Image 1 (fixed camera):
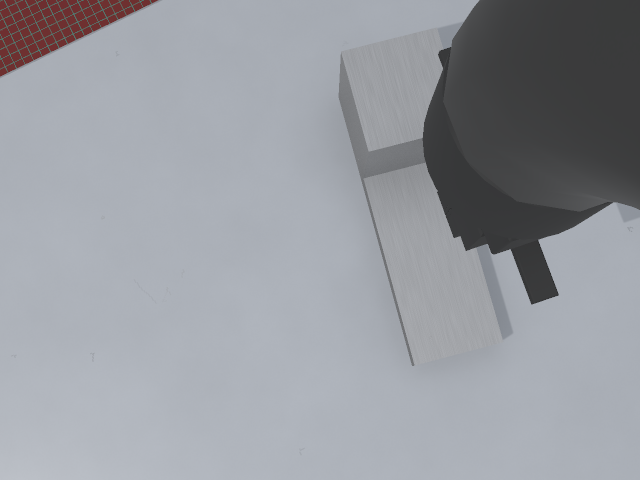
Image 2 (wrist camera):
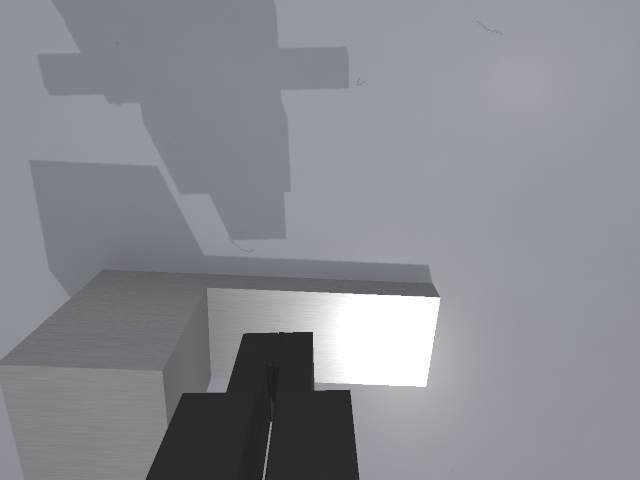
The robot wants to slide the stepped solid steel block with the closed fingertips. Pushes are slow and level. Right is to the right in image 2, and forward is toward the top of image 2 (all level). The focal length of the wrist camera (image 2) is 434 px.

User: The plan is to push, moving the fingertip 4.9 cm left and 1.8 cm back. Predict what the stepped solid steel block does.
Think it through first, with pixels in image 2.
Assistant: The push goes from (279, 358) to (153, 399).
In image 2, it goes mostly left.
The center of mass is at (192, 352). Projected to the push's height, it's at (173, 393).
The push's line passes through the center of mass.
Pushing left, through the center of mass, slides it with almost no turn.
Answer: It slides along with almost no turn.
